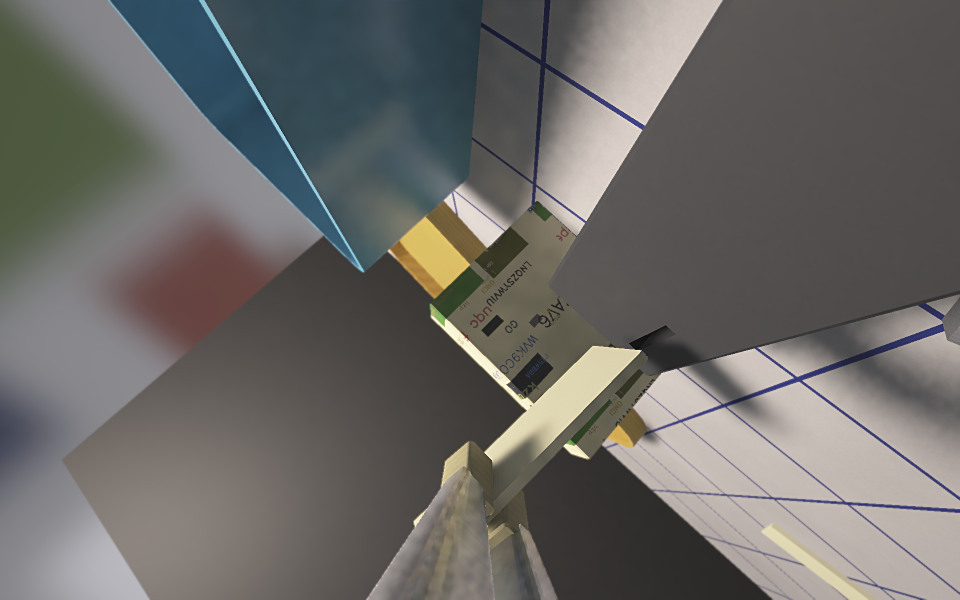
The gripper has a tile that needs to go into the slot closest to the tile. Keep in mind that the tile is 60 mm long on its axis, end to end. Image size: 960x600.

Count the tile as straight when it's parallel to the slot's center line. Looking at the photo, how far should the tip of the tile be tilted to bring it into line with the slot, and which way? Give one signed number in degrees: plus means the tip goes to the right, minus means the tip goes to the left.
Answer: -3°

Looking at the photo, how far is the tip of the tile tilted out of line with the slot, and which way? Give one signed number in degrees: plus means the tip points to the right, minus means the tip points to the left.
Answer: 3°

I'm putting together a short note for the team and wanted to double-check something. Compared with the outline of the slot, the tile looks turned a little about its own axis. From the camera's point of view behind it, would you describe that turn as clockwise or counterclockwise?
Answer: Clockwise

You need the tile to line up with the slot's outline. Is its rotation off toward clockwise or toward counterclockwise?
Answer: It's off toward clockwise.

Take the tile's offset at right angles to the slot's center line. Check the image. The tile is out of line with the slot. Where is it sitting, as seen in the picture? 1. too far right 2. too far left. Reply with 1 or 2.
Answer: 2
